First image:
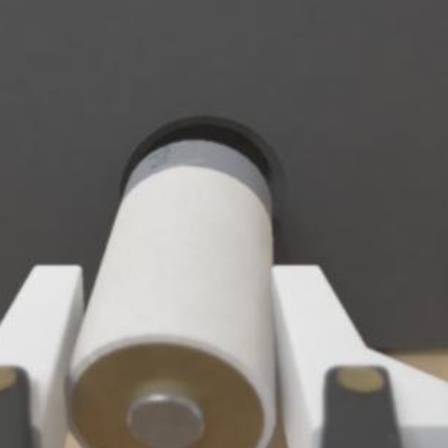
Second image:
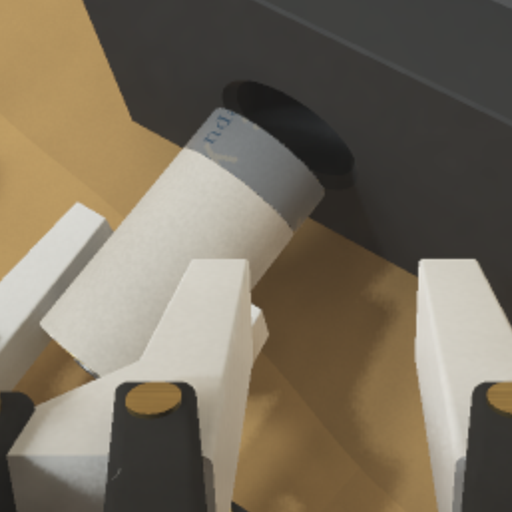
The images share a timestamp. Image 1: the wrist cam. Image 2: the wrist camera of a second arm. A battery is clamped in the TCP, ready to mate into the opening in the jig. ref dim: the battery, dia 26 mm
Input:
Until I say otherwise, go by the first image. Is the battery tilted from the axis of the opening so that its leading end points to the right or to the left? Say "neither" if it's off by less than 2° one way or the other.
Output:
right
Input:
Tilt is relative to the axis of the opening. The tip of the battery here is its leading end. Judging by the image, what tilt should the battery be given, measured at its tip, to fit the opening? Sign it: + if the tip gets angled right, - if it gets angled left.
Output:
-6°
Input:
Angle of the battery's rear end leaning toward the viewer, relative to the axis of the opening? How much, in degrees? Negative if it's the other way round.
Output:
-8
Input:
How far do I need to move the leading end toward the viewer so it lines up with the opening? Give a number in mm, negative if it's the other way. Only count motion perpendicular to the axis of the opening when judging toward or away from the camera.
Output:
-0.2
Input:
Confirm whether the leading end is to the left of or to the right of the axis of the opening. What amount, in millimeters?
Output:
left, 1.2 mm
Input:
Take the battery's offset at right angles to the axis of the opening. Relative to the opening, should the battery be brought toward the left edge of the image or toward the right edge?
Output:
It should be brought toward the right edge.
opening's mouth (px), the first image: (203, 197)
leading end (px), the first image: (197, 206)
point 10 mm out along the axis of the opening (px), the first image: (205, 219)
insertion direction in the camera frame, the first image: [0.00, -0.40, 0.92]
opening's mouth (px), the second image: (289, 137)
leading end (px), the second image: (270, 152)
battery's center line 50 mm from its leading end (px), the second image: (98, 368)
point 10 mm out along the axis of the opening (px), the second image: (260, 177)
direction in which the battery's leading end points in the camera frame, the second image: [0.60, -0.78, 0.20]
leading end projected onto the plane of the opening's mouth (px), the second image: (283, 134)
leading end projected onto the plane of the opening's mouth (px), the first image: (196, 196)
